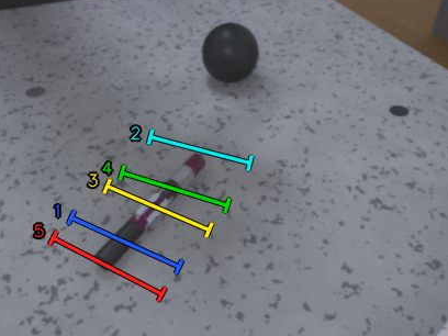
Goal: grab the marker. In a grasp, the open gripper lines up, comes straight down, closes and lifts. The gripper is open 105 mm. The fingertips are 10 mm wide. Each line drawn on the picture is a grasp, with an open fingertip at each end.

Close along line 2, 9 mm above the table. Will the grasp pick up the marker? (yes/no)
no
